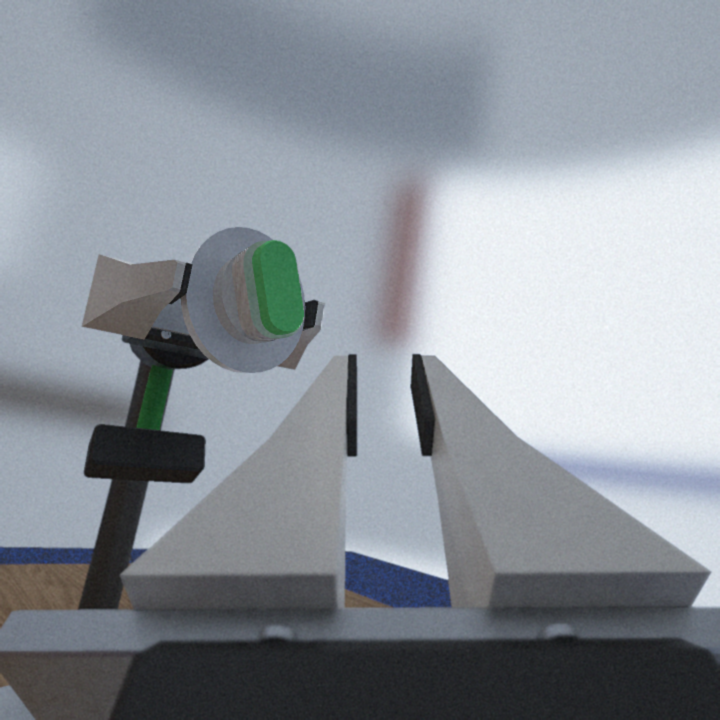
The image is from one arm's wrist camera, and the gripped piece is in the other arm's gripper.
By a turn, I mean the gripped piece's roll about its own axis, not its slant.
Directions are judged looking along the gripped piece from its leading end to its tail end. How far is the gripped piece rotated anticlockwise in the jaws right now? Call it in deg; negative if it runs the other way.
20

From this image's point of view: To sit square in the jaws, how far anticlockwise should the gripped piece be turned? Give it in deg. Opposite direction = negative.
-20

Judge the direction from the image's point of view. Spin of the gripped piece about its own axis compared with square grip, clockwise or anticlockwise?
Anticlockwise

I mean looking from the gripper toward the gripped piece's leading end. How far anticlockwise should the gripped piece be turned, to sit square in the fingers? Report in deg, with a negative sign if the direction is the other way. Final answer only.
20
